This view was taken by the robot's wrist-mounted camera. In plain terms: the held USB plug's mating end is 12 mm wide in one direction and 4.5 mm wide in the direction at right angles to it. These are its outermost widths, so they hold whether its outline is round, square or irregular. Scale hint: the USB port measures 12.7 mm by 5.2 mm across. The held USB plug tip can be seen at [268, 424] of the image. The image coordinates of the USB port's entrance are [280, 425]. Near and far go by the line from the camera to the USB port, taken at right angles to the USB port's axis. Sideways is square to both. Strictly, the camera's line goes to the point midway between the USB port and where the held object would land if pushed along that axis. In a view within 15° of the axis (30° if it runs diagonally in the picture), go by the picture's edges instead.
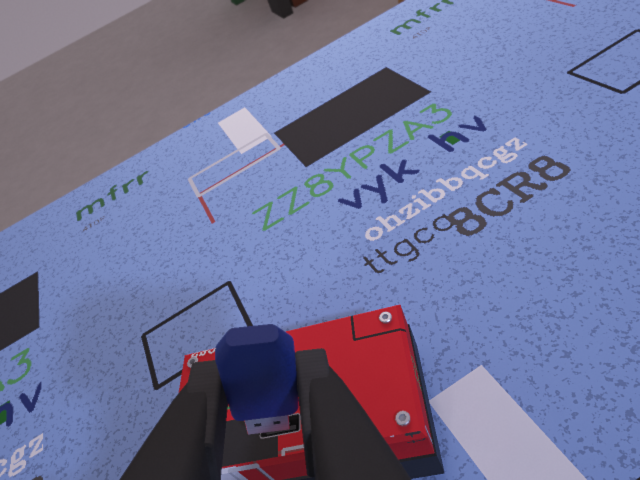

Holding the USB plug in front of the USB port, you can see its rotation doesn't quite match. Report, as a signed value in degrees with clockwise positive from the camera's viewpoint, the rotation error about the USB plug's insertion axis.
-4 degrees

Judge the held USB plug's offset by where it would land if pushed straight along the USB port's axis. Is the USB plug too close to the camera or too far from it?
Too close

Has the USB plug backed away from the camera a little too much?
No

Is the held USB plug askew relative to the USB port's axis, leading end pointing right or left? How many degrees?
left, 14°

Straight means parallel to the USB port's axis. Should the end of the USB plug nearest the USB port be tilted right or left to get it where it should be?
right
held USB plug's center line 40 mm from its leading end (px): [255, 350]
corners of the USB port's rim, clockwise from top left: [261, 421], [299, 413], [299, 430], [260, 438]
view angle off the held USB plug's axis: 24°
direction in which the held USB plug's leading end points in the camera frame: [0.00, 0.70, 0.72]
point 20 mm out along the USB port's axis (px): [253, 397]
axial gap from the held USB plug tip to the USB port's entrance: 9.0 mm
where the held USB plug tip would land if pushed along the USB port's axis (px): [280, 436]
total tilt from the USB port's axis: 19°
